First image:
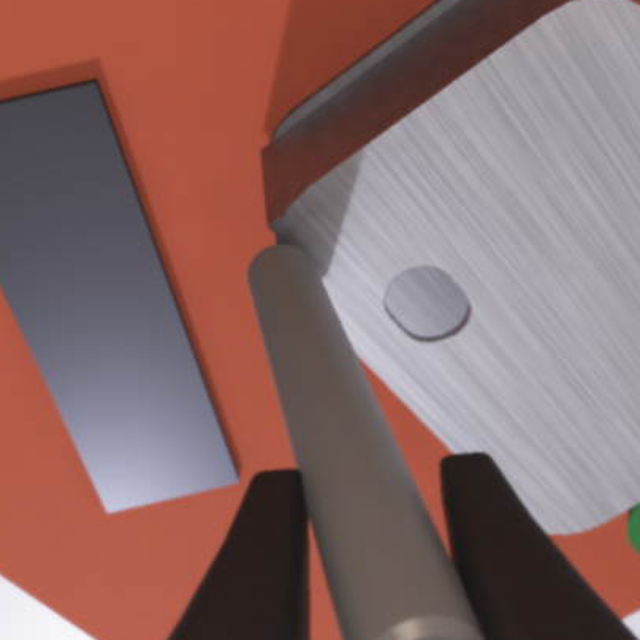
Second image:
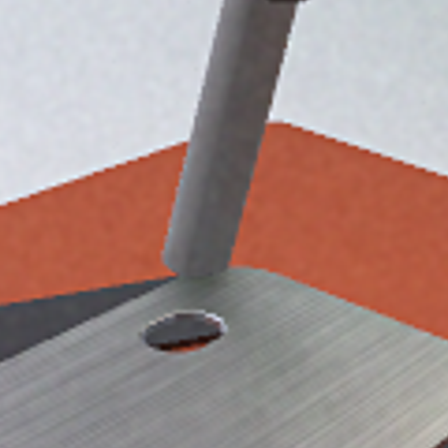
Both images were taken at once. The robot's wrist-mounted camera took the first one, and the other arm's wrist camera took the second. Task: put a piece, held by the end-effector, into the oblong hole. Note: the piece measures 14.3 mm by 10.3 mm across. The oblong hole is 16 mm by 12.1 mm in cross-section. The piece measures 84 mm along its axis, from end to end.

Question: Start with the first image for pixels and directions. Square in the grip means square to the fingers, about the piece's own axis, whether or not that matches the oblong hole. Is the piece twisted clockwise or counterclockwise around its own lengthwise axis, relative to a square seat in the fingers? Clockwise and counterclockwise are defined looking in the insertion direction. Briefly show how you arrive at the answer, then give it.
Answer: Across its leading end, its midline runs from (262, 296) to (308, 269)
Square in the fingers, that would run from (259, 286) to (311, 278)
So it's rolled about 23° counterclockwise
=> counterclockwise
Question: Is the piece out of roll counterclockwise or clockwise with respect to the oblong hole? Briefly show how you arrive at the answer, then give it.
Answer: Across its leading end, its midline runs from (262, 296) to (308, 269)
Matched to the oblong hole, that would run from (265, 299) to (306, 265)
So it's rolled about 10° clockwise
=> clockwise
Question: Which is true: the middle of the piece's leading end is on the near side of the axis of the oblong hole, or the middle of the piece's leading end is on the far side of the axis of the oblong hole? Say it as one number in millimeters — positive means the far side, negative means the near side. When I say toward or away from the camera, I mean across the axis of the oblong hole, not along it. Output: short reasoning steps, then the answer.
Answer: The first image: leading end at (285, 282), oblong hole at (428, 305)
The second image: leading end at (194, 265), oblong hole at (183, 331)
Let g be the gap along the axis, d the offset away from the first image's camera, and s the offset to the right in the first image
s ≈ -21.6 mm
In the first image it looks -10.6 mm out along the axis: 0.59 g + 0.8 d + 0.1 s = -10.6
In the second image it looks 12.8 mm out along the axis: 0.88 g - 0.19 d - 0.44 s = 12.8
Solving: g = 1.3 mm, d = -11.5 mm
=> -11.5
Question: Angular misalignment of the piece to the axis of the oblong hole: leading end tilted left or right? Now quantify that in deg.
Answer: 7° left
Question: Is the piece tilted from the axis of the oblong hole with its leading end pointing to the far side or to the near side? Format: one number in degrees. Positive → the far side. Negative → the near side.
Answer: 9
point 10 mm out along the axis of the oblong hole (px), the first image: (440, 341)
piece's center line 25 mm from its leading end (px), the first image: (310, 352)
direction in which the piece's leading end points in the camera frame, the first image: [-0.20, -0.34, 0.92]
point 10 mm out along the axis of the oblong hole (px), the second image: (184, 281)
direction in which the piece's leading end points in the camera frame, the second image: [-0.21, 0.86, 0.46]
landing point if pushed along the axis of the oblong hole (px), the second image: (194, 271)
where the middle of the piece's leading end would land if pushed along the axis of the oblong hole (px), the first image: (285, 278)
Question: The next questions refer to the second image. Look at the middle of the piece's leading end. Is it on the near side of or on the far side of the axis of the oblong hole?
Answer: far side
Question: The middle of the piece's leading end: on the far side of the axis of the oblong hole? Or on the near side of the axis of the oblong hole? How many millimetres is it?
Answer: 24.4 mm to the far side
